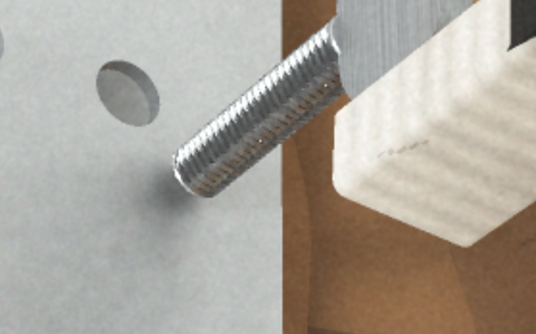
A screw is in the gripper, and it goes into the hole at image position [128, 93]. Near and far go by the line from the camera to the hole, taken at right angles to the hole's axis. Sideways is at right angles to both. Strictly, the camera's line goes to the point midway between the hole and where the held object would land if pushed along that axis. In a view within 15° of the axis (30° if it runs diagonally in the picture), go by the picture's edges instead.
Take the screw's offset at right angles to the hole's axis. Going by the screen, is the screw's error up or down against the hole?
The error is down on the screen.
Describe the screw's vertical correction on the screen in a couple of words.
Move it up
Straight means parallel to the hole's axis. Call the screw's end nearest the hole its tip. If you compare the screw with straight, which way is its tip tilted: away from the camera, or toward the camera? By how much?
Toward the camera, 2.0 degrees
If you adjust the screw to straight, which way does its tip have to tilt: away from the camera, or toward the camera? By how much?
Away from the camera, 2.0 degrees
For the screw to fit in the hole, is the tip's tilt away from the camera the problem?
No
